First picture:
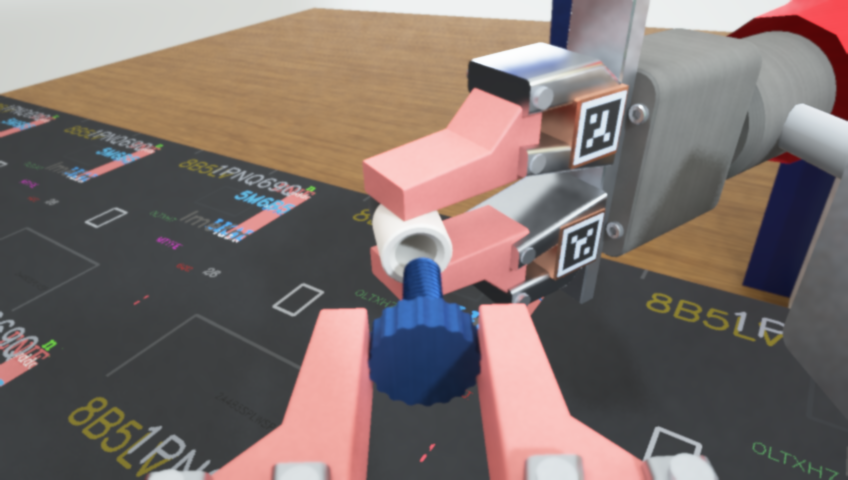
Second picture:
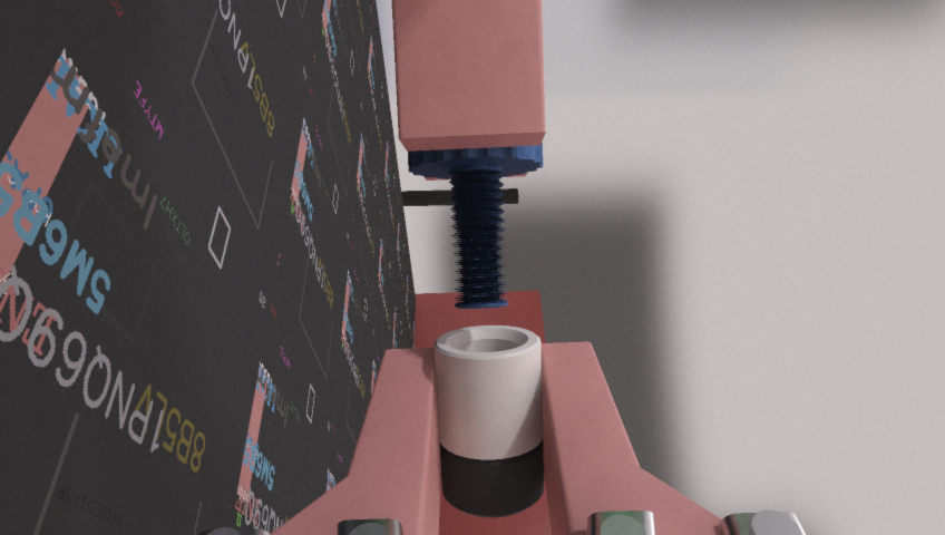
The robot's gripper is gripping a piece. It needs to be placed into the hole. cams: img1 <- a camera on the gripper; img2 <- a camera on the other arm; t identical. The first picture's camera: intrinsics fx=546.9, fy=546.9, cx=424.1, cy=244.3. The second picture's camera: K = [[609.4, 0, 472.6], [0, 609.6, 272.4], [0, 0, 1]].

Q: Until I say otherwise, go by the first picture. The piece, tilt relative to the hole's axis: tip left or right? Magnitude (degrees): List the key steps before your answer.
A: Tip at (421, 272)
20 mm back along its center line: (423, 340)
If it were straight, that would be at (444, 338)
The difference has a component of 20.0 px left
At about 5.71 px/mm, that's 20.0 / 5.71 = 3.5 mm
Its tail end leans asin(3.5 / 20) = 10° that way, so its tip points right
Answer: Right, 10°
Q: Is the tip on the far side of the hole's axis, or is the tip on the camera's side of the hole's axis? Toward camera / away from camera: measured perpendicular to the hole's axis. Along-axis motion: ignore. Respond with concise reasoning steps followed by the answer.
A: The first picture: tip at (421, 272), hole at (417, 256)
The second picture: tip at (481, 306), hole at (487, 339)
Let g be the gap along the axis, d the offset away from the first picture's camera, and s the offset to the right in the first picture
s ≈ -0.2 mm
In the first picture it looks 3.4 mm out along the axis: 0.59 g + 0.81 d = 3.4
In the second picture it looks 4.6 mm out along the axis: 0.96 g - 0.07 d - 0.29 s = 4.6
Solving: g = 4.8 mm, d = 0.7 mm
Answer: Far side
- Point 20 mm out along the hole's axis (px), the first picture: (438, 317)
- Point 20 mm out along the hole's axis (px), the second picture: (481, 200)
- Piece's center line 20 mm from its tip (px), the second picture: (475, 166)
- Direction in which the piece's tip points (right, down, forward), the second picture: [0.04, 1.00, 0.01]
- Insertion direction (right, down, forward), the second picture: [0.04, 0.98, 0.19]
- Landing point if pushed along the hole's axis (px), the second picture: (482, 339)
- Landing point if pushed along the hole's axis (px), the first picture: (417, 258)
